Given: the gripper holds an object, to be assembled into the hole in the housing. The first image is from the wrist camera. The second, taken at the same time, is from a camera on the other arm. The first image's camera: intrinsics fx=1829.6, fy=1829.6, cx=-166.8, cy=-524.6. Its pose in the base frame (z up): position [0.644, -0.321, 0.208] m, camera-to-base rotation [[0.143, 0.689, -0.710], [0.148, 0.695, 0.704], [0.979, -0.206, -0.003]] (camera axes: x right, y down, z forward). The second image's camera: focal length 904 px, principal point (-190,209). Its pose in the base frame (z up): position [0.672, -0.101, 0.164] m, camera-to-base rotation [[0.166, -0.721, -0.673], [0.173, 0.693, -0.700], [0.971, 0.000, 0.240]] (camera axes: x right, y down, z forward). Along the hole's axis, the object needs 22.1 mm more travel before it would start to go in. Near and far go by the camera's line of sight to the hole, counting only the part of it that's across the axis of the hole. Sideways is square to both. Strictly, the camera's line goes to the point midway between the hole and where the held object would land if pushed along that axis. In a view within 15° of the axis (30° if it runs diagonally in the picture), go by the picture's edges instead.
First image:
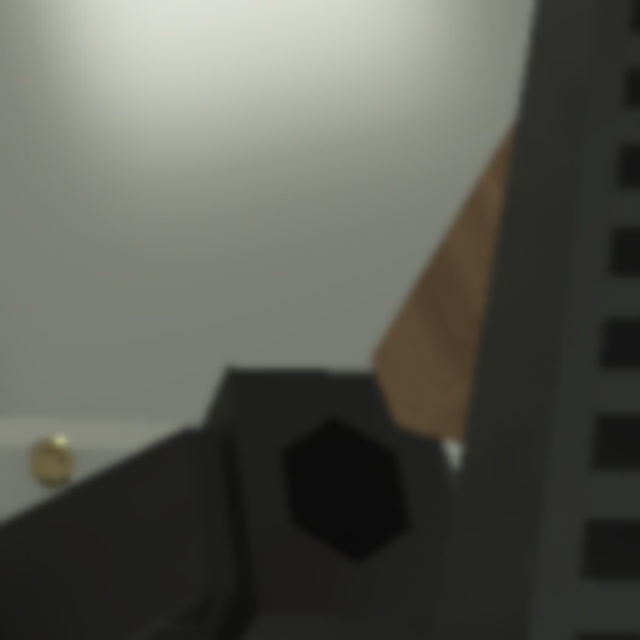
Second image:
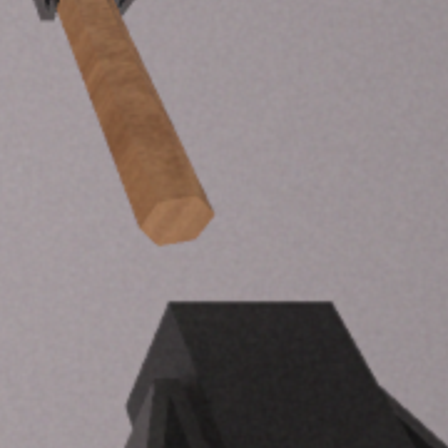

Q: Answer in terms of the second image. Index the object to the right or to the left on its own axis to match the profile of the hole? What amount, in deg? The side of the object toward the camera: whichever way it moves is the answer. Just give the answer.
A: left, 14°
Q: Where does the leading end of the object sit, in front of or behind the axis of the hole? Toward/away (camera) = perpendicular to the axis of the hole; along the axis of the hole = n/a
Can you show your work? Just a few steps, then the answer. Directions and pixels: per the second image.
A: The second image: leading end at (177,221), hole at (222,356)
The first image: leading end at (434,378), hole at (345,487)
Let g be the gap along the axis, d the offset away from the second image's camera, and s the offset to the right in the second image
s ≈ 1.4 mm
In the second image it looks 17.6 mm out along the axis: 0.83 g - 0.55 d = 17.6
In the first image it looks 10.0 mm out along the axis: 0.38 g + 0.91 d + 0.16 s = 10.0
Solving: g = 22.2 mm, d = 1.5 mm
Final answer: behind
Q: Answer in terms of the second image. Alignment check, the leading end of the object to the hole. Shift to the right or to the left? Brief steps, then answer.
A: Leading end at (177,221), hole at (222,356)
Gap along the axis ≈ 22.1 mm
Pushed straight in, it lands at (237,360)
Its miss has a component of 13.1 px to the right
Scale that way ≈ 9.67 px/mm
Offset = 13.1 / 9.67 = 1.4 mm
Final answer: left
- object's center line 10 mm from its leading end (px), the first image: (470,325)
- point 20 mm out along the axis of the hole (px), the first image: (403,396)
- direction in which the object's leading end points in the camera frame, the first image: [-0.02, 0.71, 0.70]
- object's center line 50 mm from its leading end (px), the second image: (89,15)
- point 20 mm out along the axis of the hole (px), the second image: (168,229)
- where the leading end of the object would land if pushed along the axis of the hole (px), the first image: (367,480)
